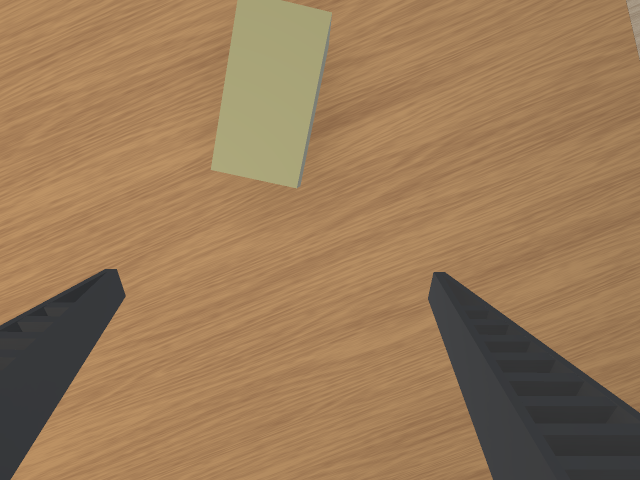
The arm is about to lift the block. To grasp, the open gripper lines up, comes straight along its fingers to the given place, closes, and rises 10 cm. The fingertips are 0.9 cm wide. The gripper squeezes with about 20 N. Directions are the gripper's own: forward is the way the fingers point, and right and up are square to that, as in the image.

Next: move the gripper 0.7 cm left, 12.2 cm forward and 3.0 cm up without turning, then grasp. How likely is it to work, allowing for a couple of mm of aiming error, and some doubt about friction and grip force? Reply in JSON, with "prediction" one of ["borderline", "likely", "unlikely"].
{"prediction": "likely"}

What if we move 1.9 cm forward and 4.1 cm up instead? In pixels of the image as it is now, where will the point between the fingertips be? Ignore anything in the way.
[277, 111]

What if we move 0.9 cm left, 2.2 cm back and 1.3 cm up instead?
[215, 300]

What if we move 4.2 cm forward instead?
[288, 215]

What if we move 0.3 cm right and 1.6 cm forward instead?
[292, 251]

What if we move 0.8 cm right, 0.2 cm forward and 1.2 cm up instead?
[305, 240]

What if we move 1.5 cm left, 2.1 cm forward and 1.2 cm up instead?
[233, 210]

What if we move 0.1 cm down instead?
[277, 287]

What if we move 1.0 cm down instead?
[278, 313]
